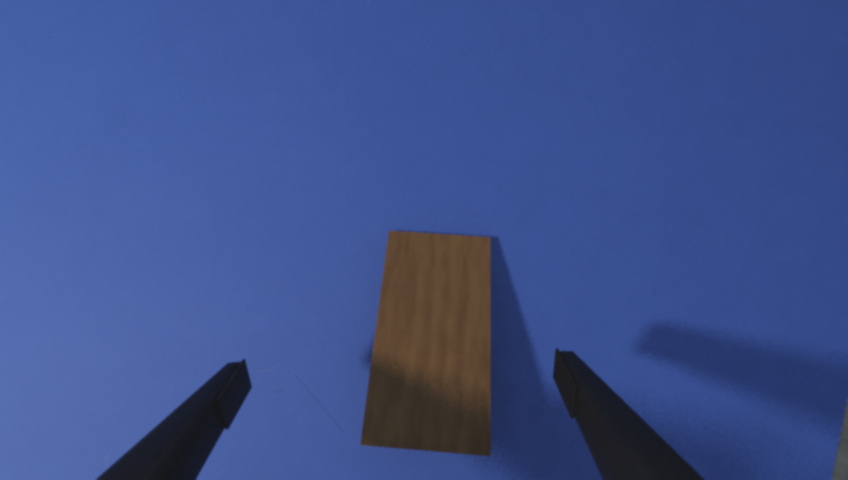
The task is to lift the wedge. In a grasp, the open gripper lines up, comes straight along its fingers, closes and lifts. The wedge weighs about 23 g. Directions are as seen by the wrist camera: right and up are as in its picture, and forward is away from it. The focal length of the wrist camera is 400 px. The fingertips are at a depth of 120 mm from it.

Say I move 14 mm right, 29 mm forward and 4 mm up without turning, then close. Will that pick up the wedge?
Yes

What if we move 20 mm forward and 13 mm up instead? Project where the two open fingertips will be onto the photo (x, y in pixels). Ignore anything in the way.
[272, 317] and [534, 308]

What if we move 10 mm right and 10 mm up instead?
[281, 339] and [586, 328]
